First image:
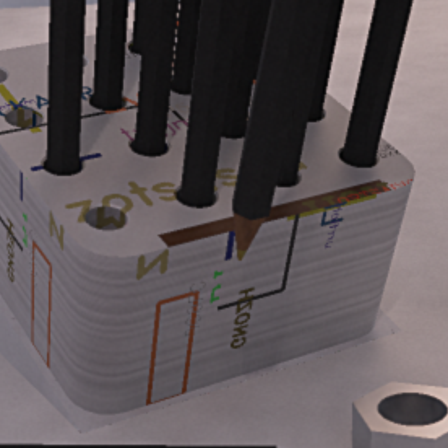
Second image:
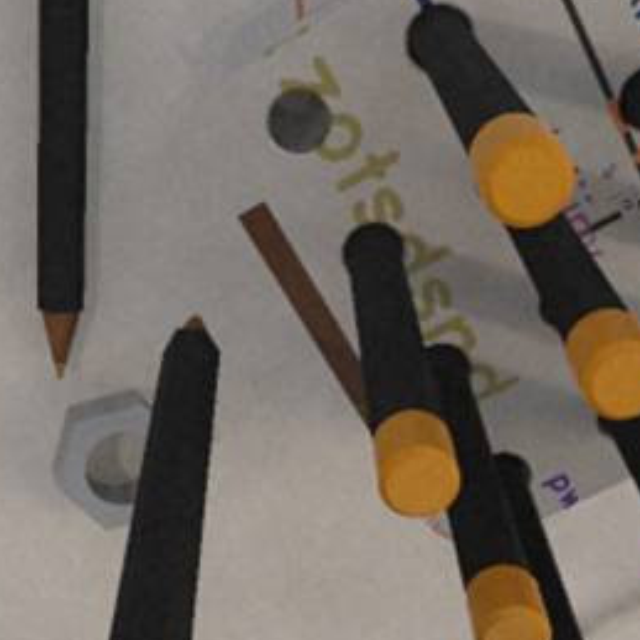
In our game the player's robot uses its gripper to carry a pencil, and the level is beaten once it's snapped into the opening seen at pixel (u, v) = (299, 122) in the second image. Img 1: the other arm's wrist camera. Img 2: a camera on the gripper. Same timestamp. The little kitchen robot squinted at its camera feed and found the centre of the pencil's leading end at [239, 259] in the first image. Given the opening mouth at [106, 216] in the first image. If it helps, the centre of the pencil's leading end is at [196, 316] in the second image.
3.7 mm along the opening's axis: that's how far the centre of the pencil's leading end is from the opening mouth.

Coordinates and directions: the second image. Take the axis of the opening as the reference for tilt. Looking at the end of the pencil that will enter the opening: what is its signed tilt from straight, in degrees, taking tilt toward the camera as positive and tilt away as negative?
2°
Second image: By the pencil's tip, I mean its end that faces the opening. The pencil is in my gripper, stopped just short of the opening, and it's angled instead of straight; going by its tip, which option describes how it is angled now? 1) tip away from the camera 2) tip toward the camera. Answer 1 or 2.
2
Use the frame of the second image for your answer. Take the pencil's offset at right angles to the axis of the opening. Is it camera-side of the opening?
No.
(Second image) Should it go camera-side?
Yes.
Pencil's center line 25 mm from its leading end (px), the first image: [258, 171]
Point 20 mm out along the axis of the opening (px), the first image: [110, 148]
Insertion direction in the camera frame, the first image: [-0.07, 0.76, 0.65]
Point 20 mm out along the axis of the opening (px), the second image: [301, 153]
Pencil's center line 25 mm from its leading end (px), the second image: [187, 378]
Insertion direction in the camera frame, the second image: [0.00, -0.50, 0.87]
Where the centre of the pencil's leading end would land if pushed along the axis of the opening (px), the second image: [198, 308]
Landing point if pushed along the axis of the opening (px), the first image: [237, 271]
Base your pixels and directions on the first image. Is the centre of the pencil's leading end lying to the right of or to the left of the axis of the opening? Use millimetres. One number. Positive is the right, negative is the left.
+33.8
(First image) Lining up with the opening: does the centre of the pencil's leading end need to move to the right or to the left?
Left
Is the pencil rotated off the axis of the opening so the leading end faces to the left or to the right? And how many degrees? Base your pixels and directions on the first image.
2° left
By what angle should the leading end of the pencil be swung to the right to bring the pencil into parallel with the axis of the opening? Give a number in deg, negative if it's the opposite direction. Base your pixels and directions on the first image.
+2
